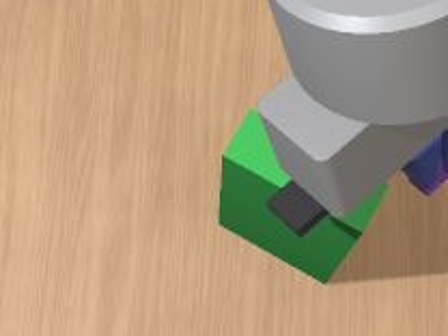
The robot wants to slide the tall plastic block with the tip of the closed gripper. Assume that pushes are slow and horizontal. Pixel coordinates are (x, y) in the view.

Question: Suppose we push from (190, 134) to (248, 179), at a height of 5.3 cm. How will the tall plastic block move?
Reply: It slides along with almost no turn.
